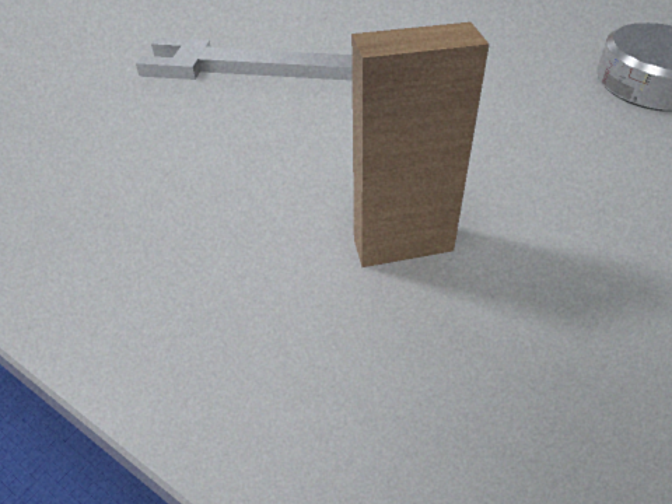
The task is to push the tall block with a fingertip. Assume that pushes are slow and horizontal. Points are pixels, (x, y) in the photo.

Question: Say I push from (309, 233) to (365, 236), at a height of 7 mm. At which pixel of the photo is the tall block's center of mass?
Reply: (410, 158)

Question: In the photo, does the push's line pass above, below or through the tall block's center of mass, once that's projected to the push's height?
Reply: Through it

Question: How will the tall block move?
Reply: It slides along with almost no turn.
